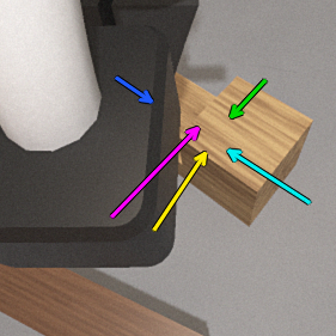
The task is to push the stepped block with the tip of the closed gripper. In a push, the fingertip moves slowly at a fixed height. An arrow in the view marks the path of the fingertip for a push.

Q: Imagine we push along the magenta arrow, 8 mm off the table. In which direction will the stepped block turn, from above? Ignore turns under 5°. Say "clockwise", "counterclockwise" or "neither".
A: clockwise
